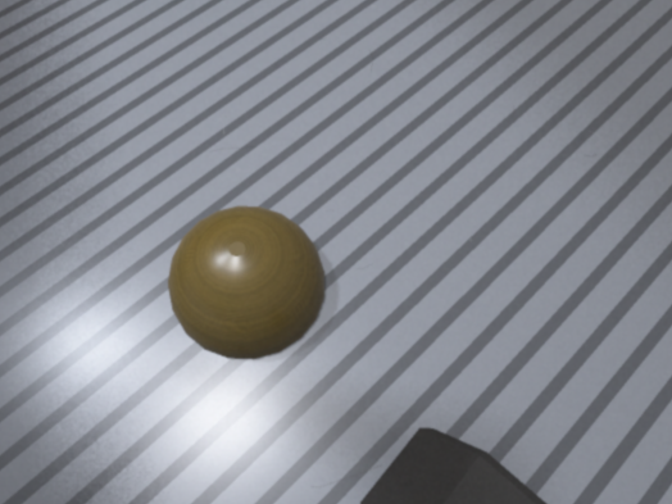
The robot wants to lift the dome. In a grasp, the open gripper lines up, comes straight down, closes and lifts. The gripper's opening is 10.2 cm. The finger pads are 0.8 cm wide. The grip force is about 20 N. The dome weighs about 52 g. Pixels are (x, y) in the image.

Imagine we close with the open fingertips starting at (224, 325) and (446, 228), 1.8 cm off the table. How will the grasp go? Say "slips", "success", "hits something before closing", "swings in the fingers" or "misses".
hits something before closing
